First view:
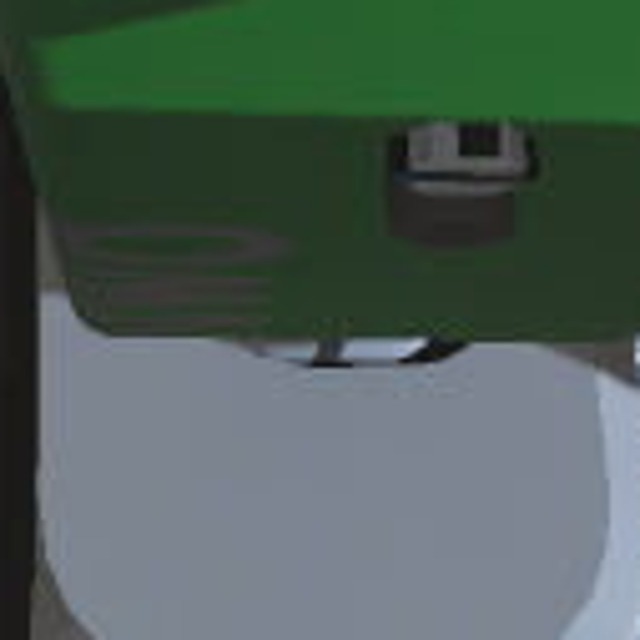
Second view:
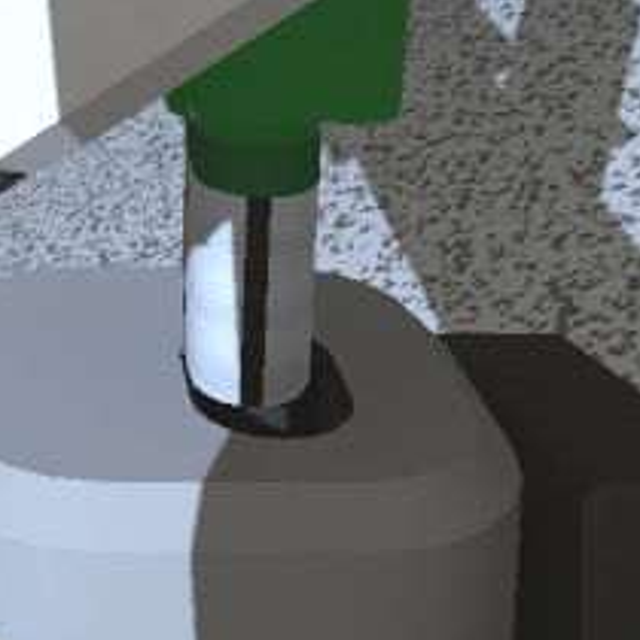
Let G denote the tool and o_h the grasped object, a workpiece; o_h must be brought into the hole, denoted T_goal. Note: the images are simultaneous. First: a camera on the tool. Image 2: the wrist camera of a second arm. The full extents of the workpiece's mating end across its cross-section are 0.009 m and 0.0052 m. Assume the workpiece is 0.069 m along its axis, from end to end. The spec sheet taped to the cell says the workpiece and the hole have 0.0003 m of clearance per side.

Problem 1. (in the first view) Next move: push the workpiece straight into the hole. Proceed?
No. Swing the workpiece's back end 3.9° left, pivoting on its tip. Move the workpiece 0.0014 m right and 0.0008 m up in the image. Then push it straight in.
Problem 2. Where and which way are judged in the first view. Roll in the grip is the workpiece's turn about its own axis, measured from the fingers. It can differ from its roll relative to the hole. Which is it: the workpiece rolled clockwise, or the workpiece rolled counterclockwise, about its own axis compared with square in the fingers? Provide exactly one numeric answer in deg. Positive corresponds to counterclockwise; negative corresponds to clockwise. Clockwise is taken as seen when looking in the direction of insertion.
0.0
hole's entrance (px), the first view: [361, 267]
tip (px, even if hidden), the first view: [326, 287]
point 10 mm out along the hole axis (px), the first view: [364, 208]
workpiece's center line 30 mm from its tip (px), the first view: [400, 72]
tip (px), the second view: [242, 354]
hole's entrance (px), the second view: [263, 377]
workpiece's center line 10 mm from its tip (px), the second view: [250, 143]
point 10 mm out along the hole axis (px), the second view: [270, 157]
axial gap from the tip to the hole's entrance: 0.0004 m
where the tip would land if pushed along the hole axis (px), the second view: [242, 362]
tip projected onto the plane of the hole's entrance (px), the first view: [326, 289]
